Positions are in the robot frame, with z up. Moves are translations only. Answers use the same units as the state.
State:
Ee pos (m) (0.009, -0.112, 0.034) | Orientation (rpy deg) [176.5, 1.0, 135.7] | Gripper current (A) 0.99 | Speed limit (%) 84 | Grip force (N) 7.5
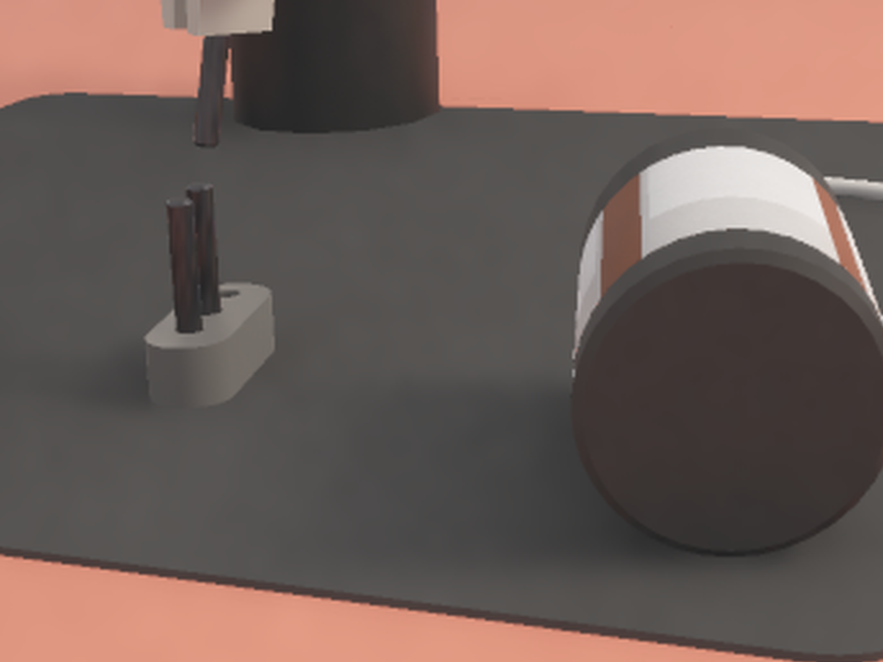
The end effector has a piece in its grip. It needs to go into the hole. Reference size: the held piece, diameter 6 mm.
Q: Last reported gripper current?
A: 0.99 A
